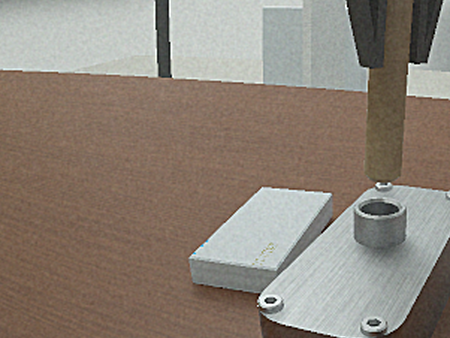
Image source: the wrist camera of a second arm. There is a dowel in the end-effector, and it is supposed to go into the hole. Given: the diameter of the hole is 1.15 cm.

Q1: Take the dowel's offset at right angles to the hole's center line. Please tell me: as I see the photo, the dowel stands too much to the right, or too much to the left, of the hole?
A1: Too much to the right
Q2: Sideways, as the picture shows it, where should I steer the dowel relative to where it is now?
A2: Further left
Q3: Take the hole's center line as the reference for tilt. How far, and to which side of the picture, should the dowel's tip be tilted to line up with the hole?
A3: 2° to the right
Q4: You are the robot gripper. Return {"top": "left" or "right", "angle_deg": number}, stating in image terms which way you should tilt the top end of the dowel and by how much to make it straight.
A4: {"top": "left", "angle_deg": 2}
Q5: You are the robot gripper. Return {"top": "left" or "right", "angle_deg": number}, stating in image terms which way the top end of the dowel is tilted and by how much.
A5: {"top": "right", "angle_deg": 2}
